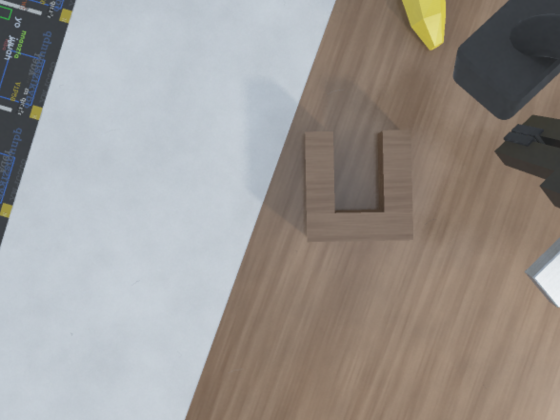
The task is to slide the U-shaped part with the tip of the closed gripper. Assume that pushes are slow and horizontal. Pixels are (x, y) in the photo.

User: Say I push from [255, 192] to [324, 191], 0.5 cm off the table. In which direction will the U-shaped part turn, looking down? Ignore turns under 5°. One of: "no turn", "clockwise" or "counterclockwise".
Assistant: no turn
